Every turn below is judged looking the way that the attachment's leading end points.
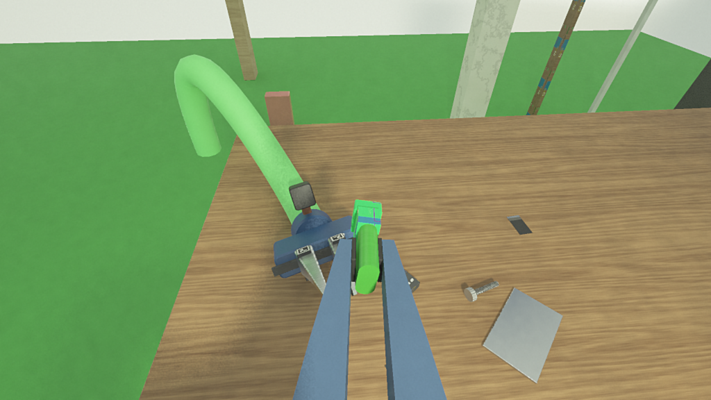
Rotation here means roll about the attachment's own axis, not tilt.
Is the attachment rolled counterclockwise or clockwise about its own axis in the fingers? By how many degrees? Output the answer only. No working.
Clockwise, 8°
